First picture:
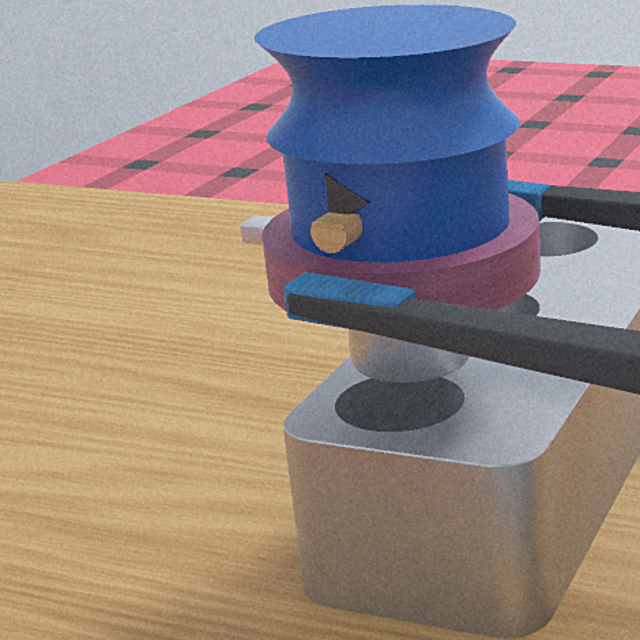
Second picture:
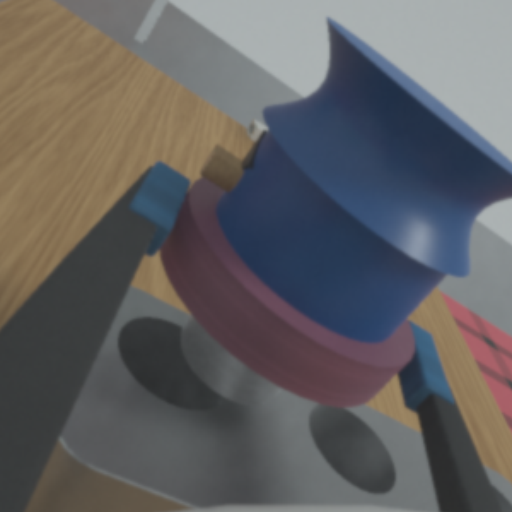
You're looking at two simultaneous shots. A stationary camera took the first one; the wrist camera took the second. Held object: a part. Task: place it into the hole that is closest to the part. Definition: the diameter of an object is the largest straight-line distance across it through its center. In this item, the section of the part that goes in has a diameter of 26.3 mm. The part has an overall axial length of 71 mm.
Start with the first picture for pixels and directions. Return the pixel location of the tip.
(411, 357)

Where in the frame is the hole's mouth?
(399, 401)

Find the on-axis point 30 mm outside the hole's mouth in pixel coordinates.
(388, 268)

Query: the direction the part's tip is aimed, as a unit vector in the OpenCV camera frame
[0.04, 0.91, 0.42]

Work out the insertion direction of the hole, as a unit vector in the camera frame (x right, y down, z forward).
[0.04, 0.91, 0.42]

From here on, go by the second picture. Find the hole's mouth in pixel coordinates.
(174, 361)

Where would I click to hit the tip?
(228, 361)

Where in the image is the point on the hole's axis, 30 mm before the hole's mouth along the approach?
(249, 262)

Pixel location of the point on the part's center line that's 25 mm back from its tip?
(292, 282)

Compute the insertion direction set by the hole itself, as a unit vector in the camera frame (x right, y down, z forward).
[-0.58, 0.72, 0.38]

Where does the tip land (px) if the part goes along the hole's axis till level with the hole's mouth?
(217, 376)

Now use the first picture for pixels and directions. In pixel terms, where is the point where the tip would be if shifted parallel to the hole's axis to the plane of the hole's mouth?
(413, 378)

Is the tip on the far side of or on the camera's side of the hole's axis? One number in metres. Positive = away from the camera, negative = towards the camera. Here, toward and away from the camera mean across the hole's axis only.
0.0105

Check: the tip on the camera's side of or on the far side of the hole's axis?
far side

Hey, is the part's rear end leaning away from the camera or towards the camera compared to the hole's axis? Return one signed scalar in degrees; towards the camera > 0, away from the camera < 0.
-0.4

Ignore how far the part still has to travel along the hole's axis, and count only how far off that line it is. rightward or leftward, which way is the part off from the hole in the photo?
rightward

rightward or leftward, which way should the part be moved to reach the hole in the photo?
leftward

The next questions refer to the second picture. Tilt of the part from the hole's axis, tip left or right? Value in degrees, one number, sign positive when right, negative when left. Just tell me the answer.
-0.4
